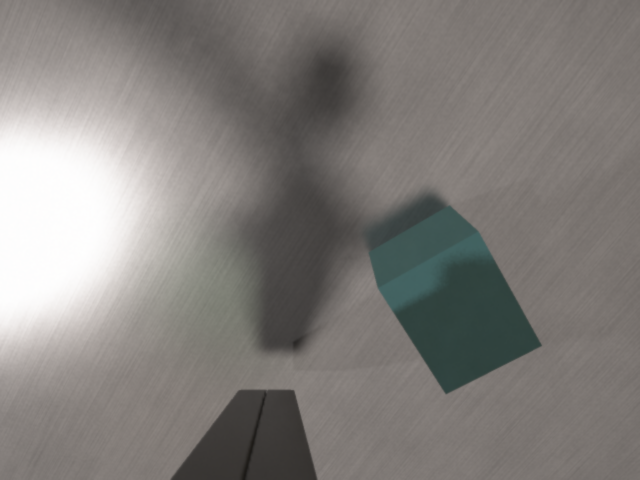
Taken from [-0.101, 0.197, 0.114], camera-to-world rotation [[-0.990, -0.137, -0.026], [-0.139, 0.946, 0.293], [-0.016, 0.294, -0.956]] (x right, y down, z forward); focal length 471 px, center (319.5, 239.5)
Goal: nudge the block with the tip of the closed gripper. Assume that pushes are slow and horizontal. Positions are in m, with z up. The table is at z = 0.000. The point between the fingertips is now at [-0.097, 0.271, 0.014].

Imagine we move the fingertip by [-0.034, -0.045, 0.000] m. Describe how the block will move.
It slides, and turns clockwise by about 55° (seen from above).

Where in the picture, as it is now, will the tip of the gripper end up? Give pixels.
[441, 248]
